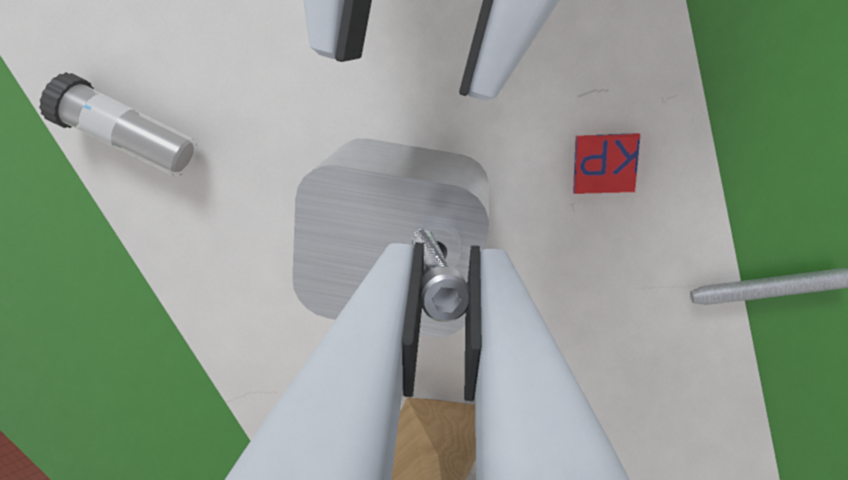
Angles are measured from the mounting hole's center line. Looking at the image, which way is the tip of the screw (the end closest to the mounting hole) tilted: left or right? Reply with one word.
left
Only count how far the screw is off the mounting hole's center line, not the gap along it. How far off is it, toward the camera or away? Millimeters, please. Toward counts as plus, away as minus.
+7 mm
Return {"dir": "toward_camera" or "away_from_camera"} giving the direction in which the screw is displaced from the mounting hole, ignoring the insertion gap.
{"dir": "toward_camera"}
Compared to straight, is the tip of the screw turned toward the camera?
No
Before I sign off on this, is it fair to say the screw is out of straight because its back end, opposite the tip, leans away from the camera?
No
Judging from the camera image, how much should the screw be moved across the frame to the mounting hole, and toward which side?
4 mm toward the right
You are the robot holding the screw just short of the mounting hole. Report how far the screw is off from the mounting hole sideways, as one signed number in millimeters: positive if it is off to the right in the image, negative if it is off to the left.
-4 mm
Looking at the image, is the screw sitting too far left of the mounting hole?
Yes
